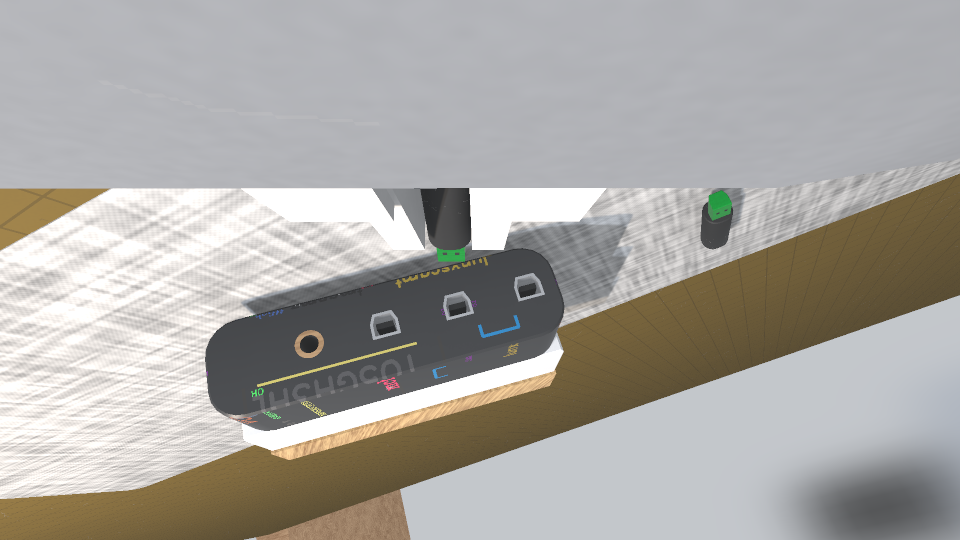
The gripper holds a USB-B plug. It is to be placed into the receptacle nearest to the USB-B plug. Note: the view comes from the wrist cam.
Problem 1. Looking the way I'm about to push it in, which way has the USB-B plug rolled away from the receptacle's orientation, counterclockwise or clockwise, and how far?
Clockwise, 16°.
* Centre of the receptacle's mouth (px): [457, 305]
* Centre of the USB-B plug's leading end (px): [452, 250]
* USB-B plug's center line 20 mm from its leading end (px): [449, 218]
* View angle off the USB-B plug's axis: 26°
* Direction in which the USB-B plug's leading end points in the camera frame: [-0.01, 0.40, 0.92]
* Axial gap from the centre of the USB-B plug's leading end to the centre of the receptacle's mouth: 45.6 mm
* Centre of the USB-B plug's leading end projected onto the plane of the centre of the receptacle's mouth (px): [456, 303]
